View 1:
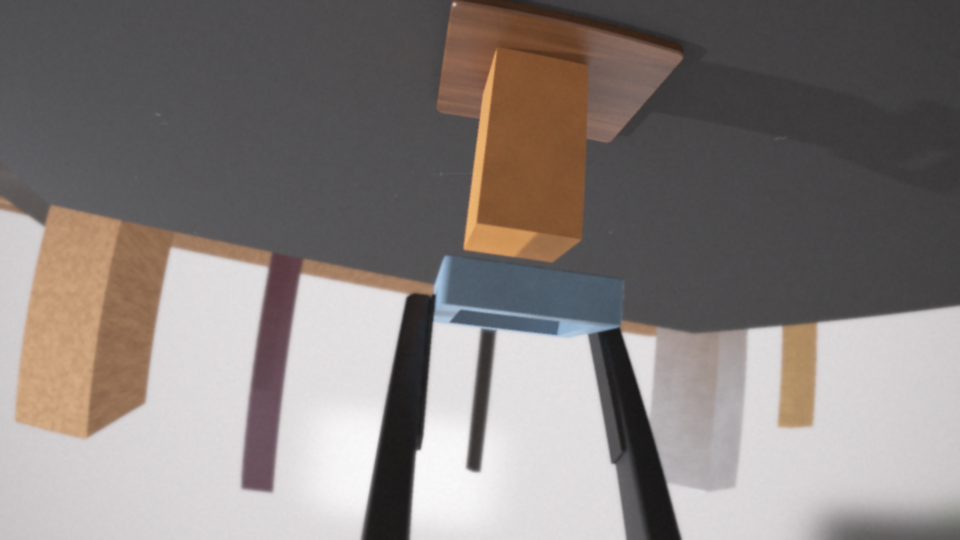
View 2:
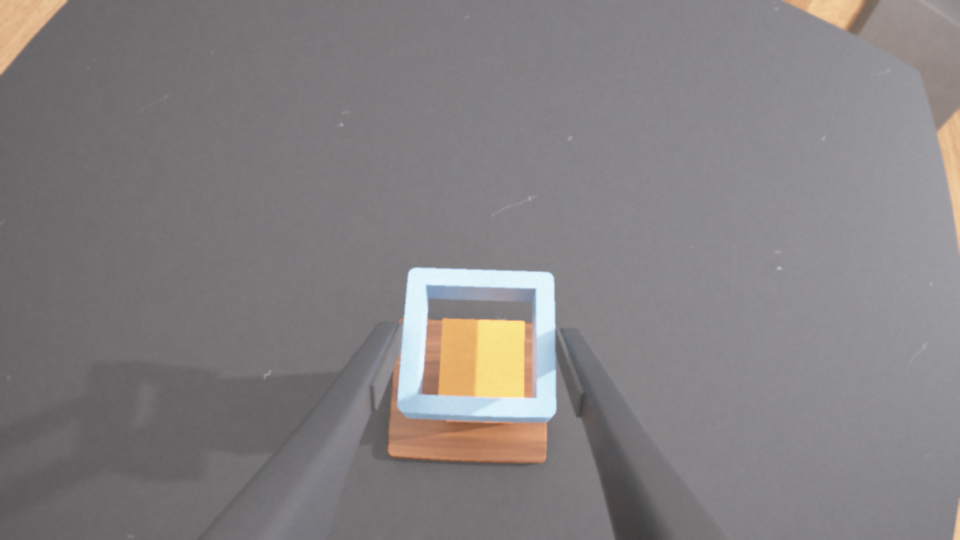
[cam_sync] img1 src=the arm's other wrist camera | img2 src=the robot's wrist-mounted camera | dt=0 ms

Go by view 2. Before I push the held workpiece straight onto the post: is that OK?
Yes. It's lined up and straight, so push it straight on.
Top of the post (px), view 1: (518, 244)
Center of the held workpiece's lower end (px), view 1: (519, 282)
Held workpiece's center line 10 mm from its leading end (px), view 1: (515, 321)
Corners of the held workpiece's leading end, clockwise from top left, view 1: (445, 253), (627, 278), (571, 303), (434, 285)
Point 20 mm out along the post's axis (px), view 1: (510, 321)
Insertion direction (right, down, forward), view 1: [0.11, -0.97, 0.21]
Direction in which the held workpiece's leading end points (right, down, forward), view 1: [0.11, -0.97, 0.21]
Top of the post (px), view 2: (482, 359)
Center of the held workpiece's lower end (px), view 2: (478, 350)
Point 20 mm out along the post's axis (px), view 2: (483, 341)
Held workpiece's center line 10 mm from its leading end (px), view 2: (478, 340)
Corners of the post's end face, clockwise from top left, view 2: (442, 318), (524, 321), (523, 401), (438, 398)
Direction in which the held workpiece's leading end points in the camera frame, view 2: [-0.01, 0.42, 0.91]
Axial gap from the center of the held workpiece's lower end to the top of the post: 10 mm
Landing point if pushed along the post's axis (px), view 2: (478, 359)
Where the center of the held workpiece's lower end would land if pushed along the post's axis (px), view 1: (523, 245)
